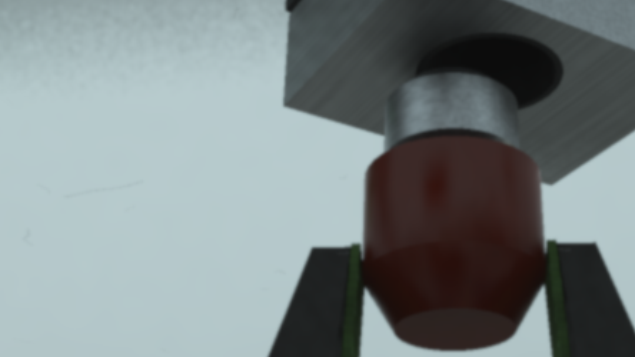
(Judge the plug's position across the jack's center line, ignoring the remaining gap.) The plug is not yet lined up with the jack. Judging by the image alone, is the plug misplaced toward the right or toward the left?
Toward the left
